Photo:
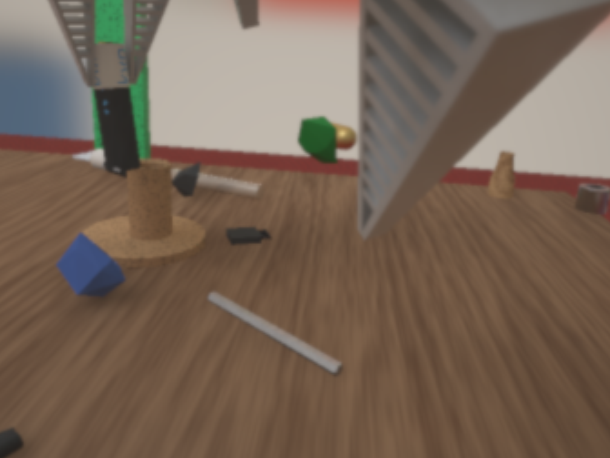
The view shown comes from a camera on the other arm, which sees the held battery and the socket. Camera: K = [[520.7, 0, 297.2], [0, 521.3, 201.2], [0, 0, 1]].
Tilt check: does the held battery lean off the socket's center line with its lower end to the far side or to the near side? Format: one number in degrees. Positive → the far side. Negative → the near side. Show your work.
If it were straight, the held battery would be seen about 76° from end-on
It's seen about 82° from end-on
Its top leans 82 - 76 = 6° to the far side, so its lower end points to the near side
Answer: -6
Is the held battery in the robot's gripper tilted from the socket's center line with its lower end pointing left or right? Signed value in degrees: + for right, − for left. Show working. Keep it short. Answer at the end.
Lower end at (123, 169)
50 mm back along its center line: (109, 74)
If it were straight, that would be at (119, 74)
The difference has a component of 10.4 px left
At about 2.04 px/mm, that's 10.4 / 2.04 = 5.1 mm
Its top leans asin(5.1 / 50) = 6° that way, so its lower end points right
Answer: 6
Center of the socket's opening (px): (149, 163)
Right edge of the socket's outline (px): (165, 163)
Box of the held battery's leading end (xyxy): [106, 166, 141, 172]
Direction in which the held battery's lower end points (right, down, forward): [0.07, 0.97, 0.23]
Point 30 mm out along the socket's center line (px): (147, 112)
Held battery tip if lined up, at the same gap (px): (149, 159)
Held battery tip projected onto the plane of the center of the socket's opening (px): (124, 173)
